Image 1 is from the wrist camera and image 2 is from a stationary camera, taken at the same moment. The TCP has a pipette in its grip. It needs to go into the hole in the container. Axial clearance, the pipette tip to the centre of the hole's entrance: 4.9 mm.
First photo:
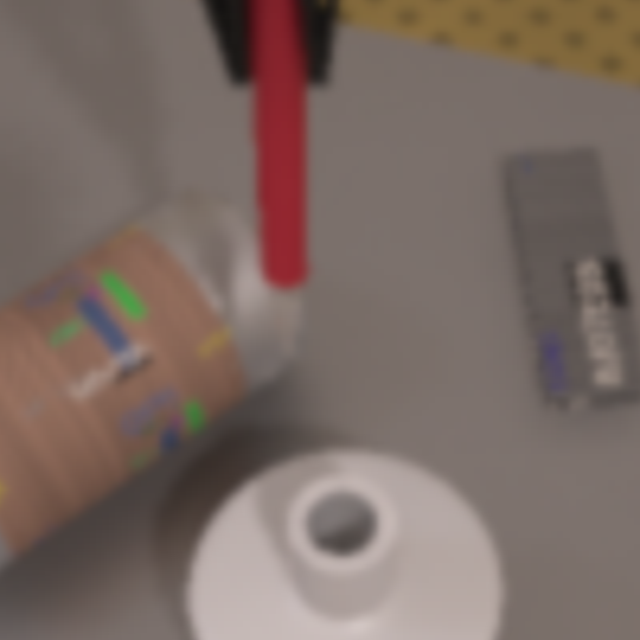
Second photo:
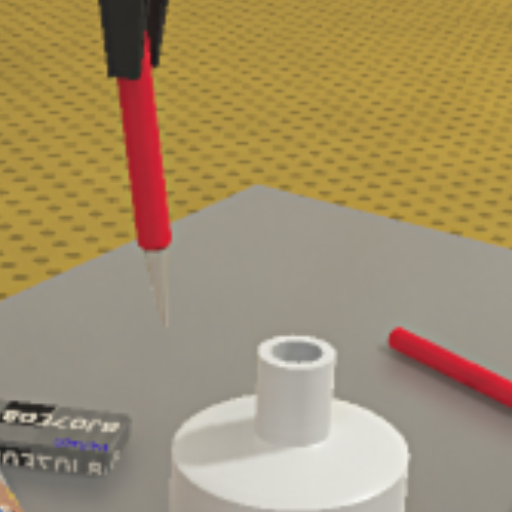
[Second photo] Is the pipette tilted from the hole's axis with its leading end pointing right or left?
Right
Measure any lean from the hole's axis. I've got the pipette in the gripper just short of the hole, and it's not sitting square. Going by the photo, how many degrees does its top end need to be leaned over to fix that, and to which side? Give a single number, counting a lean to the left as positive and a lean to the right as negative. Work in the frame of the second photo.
-8°
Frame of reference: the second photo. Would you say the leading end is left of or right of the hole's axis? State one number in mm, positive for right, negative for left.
-26.1
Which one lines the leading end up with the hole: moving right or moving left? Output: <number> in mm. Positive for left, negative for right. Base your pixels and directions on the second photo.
-26.1
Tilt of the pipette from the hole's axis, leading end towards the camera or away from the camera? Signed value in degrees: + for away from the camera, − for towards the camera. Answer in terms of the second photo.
-4
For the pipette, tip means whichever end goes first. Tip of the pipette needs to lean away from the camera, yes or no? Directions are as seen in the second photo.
Yes
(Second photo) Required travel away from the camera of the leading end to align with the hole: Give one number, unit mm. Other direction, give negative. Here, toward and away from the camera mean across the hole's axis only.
+0.8
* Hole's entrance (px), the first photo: (341, 523)
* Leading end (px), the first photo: (287, 357)
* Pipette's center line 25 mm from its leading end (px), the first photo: (283, 230)
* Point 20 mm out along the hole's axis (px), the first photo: (337, 453)
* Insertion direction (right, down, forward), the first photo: [0.00, 0.50, 0.87]
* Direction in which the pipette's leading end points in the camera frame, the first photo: [-0.03, 0.63, 0.78]
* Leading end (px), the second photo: (165, 326)
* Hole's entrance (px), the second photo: (297, 351)
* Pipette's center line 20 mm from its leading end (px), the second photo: (153, 228)
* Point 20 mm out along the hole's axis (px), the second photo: (302, 258)
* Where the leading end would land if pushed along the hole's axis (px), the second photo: (164, 349)
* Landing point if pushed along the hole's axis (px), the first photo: (289, 375)
